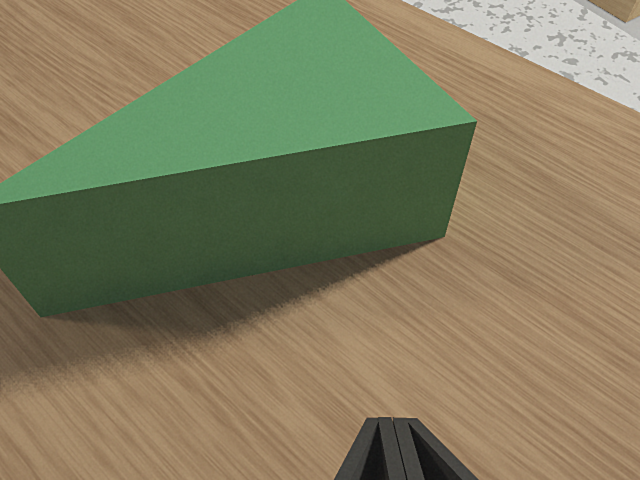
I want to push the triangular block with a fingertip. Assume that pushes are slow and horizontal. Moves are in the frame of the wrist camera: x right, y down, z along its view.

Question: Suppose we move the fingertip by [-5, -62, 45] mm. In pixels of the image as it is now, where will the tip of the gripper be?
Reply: [345, 117]

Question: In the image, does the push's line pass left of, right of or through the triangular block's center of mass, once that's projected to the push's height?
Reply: Right of it

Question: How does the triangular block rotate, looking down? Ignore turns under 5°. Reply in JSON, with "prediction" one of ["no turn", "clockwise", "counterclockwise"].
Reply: {"prediction": "counterclockwise"}
